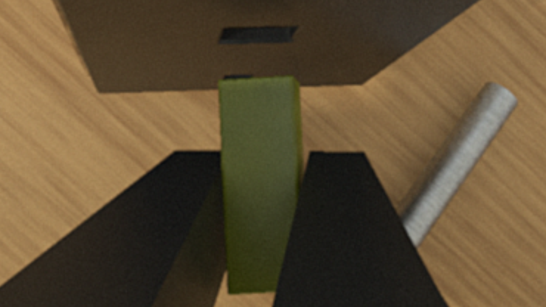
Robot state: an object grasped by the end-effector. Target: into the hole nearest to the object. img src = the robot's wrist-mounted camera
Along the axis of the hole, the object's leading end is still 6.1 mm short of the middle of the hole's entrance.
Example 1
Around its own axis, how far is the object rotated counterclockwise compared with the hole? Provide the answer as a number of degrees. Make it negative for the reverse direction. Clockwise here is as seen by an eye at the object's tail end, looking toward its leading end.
14

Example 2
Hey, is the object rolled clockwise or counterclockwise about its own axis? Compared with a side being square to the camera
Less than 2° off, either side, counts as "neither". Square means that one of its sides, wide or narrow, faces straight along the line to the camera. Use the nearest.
Counterclockwise

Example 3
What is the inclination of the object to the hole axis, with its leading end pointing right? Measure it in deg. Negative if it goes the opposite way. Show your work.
Leading end at (260, 80)
20 mm back along its center line: (268, 245)
If it were straight, that would be at (268, 245)
The difference has a component of 0.3 px left
At about 8.37 px/mm, that's 0.3 / 8.37 = 0.0 mm
Its tail end leans asin(0.0 / 20) = 0° that way
Final answer: 0

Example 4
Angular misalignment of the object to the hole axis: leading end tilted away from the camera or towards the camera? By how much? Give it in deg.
Towards, 3°

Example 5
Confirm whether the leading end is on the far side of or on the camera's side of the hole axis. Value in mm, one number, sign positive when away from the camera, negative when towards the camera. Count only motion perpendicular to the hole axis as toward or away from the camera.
-1.5

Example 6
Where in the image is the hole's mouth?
(259, 35)

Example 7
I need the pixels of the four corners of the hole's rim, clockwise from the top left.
(225, 27), (302, 26), (291, 42), (220, 43)

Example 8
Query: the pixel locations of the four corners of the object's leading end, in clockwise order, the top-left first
(216, 79), (293, 75), (299, 82), (229, 86)

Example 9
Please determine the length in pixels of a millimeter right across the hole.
8.0

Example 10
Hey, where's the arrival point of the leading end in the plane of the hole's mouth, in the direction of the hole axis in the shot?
(257, 32)
